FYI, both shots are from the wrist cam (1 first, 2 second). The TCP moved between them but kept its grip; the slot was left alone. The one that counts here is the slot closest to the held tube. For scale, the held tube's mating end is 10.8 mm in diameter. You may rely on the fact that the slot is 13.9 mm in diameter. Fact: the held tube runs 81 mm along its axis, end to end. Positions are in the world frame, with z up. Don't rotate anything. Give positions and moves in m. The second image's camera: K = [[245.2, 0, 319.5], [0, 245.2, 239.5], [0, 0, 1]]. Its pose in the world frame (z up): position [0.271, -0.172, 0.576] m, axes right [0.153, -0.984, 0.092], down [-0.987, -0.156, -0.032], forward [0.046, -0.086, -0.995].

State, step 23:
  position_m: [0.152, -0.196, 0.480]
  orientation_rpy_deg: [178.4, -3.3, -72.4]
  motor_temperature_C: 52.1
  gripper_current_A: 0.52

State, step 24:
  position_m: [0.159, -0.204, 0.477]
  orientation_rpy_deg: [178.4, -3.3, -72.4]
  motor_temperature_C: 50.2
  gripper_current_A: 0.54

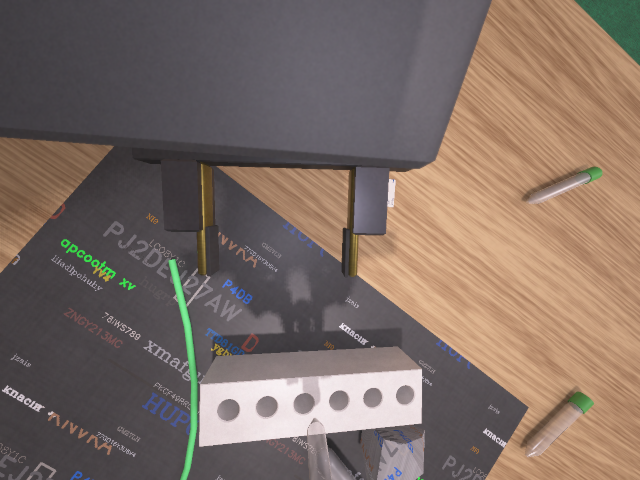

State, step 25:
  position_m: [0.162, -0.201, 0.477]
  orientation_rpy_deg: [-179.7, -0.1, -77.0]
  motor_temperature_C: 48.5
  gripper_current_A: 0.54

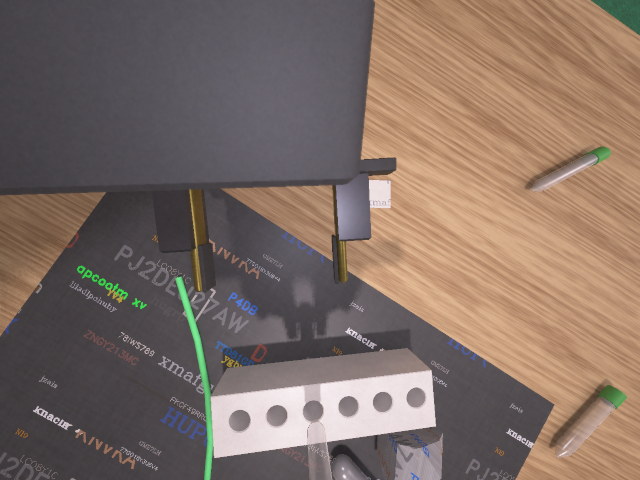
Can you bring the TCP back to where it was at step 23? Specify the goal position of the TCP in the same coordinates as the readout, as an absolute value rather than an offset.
[0.152, -0.196, 0.480]

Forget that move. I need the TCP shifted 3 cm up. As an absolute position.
[0.162, -0.201, 0.507]

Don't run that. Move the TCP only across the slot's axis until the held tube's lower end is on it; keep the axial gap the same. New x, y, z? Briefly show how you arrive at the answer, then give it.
Now at [0.162, -0.201, 0.477]
Move by [-0.001, 0.000, 0.000]
x: 0.162 - 0.001 = 0.161
y: -0.201 + 0.000 = -0.201
z: 0.477 + 0.000 = 0.477
Final answer: [0.161, -0.201, 0.477]
